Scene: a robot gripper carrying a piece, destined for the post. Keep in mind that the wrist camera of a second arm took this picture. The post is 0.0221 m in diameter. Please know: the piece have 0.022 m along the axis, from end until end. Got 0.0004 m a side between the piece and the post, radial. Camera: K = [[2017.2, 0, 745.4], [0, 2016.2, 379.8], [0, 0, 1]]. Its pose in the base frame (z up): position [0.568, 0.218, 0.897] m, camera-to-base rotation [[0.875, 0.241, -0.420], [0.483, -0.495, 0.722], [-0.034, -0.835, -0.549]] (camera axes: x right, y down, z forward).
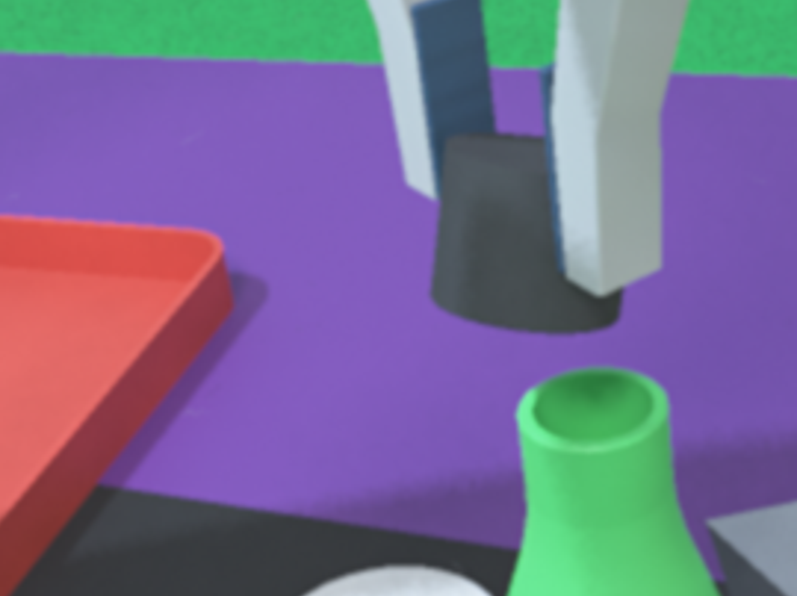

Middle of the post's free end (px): (593, 406)
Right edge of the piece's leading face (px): (619, 317)
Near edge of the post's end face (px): (598, 447)
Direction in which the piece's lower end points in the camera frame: [-0.15, 0.95, 0.28]
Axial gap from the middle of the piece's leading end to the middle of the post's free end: 0.0175 m
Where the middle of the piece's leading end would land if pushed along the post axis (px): (536, 408)
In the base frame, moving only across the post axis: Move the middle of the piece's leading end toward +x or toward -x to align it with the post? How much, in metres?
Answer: 0.0073 m +x
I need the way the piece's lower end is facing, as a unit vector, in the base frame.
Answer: [-0.02, -0.33, -0.94]
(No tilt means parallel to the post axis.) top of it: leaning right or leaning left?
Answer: right
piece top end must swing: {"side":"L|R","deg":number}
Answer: {"side":"L","deg":12}
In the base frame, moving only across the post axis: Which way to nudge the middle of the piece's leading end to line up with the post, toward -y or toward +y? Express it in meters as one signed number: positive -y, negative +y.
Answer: -0.0041
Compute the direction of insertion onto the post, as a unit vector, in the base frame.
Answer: [0.00, 0.00, -1.00]
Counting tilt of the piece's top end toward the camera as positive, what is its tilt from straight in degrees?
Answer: -15°
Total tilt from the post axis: 20°
